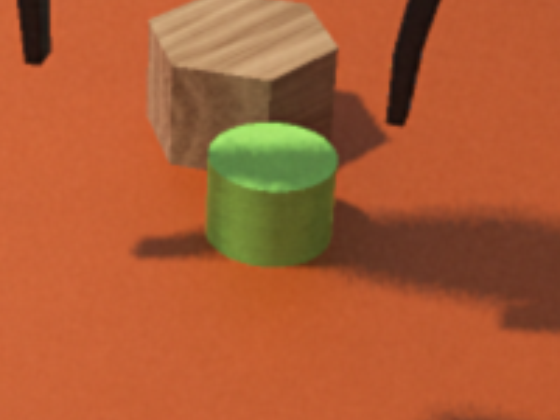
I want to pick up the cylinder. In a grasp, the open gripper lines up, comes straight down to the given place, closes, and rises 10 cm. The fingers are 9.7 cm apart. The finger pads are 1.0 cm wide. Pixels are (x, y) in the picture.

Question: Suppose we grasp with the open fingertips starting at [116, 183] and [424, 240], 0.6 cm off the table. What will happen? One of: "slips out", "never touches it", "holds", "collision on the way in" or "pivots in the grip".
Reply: holds
